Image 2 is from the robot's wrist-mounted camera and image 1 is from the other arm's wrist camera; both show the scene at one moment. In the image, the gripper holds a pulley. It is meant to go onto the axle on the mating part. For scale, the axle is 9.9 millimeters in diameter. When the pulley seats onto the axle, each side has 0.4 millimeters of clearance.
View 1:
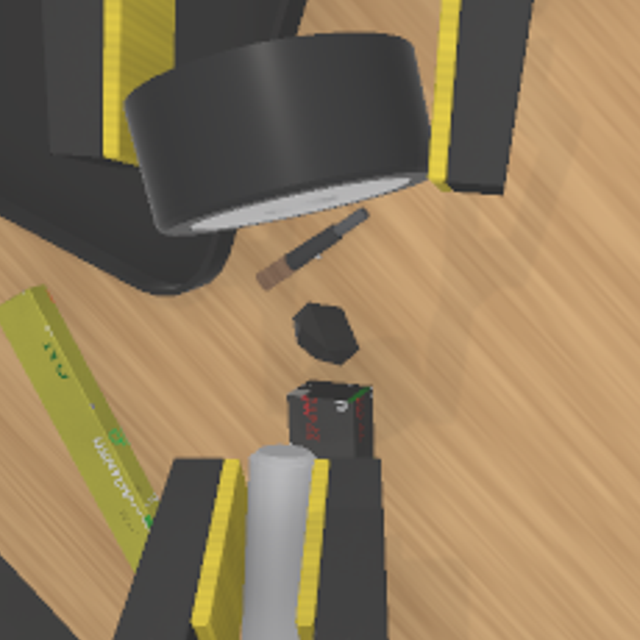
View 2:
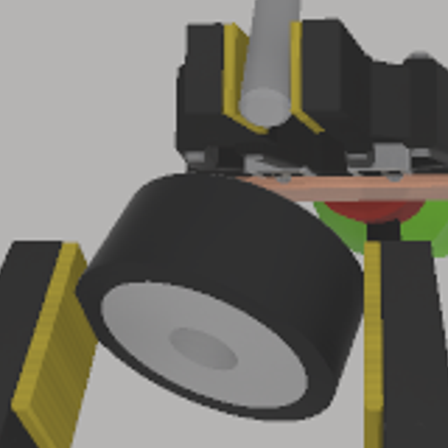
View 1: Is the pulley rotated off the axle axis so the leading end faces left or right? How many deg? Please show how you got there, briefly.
Leading end at (302, 205)
10 mm back along its center line: (284, 133)
If it were straight, that would be at (305, 132)
The difference has a component of 21.1 px left
At about 7.29 px/mm, that's 21.1 / 7.29 = 2.9 mm
Its tail end leans asin(2.9 / 10) = 17° that way, so its leading end points right
Answer: right, 17°
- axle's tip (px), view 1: (283, 450)
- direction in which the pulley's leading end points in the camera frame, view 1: [0.22, 0.96, 0.16]
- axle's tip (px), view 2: (264, 112)
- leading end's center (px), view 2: (248, 258)
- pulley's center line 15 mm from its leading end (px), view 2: (208, 338)
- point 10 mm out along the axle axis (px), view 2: (260, 150)
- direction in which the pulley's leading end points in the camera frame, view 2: [0.29, -0.71, 0.64]
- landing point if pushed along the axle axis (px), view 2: (266, 106)
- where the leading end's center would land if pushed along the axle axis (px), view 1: (289, 448)
